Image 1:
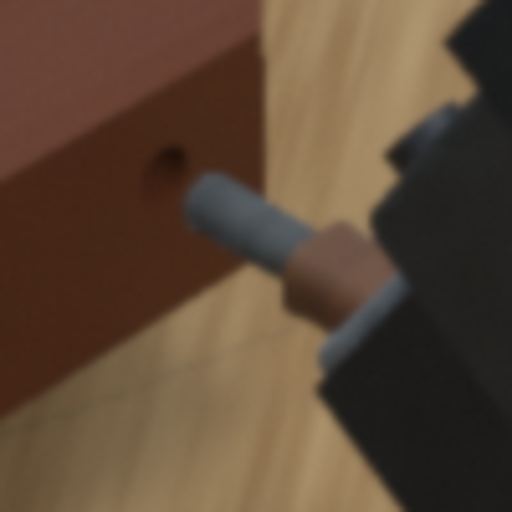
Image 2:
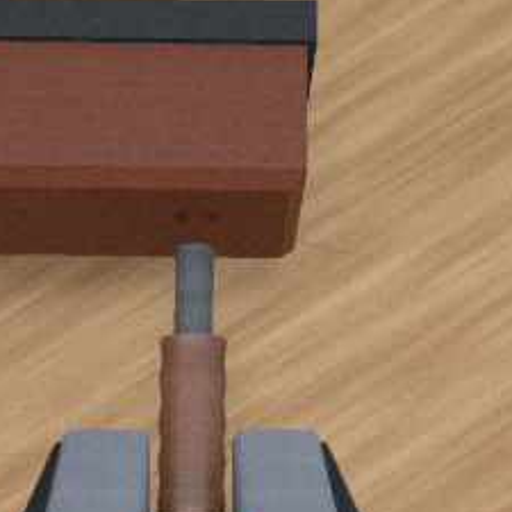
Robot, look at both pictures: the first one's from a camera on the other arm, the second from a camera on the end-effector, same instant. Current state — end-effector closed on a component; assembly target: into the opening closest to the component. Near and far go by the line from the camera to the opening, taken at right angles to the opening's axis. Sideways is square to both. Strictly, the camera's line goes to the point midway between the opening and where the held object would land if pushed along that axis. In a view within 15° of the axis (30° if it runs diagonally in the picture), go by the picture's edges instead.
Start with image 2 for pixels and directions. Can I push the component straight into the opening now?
Yes. It's lined up and straight, so push it straight in.
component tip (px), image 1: [204, 200]
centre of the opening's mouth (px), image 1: [164, 176]
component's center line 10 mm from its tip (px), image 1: [319, 268]
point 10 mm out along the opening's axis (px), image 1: [277, 242]
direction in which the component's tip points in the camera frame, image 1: [-0.70, -0.28, 0.66]
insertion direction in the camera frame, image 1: [-0.70, -0.28, 0.66]
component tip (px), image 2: [194, 250]
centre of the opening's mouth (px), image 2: [195, 217]
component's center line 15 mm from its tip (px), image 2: [192, 391]
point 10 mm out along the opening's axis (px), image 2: [194, 308]
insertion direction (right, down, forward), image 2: [0.02, -0.96, 0.29]
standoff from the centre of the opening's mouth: 3.6 mm
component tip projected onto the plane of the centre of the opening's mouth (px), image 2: [195, 217]
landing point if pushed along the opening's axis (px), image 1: [164, 176]
